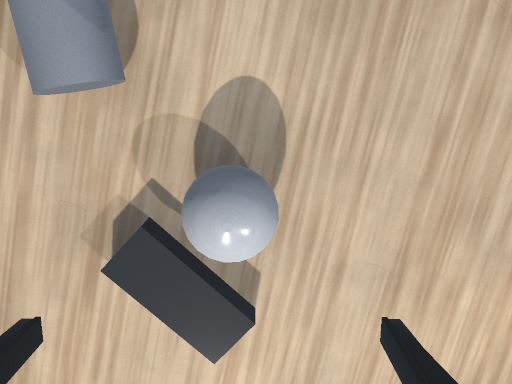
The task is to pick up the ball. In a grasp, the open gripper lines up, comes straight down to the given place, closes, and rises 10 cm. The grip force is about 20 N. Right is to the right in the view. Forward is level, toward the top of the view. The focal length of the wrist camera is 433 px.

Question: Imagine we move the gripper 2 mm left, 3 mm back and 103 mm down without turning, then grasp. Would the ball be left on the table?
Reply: No

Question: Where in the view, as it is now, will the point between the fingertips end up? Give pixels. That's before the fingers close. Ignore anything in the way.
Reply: [228, 224]
